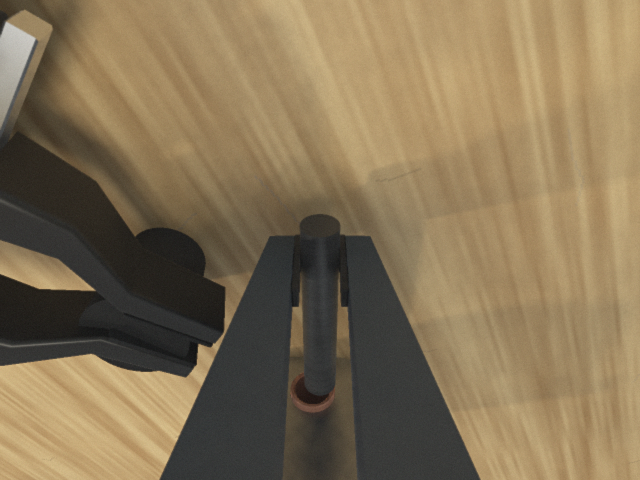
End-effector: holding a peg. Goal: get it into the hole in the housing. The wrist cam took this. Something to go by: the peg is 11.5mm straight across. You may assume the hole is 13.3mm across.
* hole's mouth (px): (312,387)
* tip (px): (320,382)
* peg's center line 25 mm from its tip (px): (320,335)
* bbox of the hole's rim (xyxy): [295, 373, 330, 403]
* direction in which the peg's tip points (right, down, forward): [0.00, 0.80, 0.59]
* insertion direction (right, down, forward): [0.00, 0.80, 0.59]
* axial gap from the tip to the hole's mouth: 3.4 mm
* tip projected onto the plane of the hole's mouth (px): (320,387)
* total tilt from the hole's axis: 0°
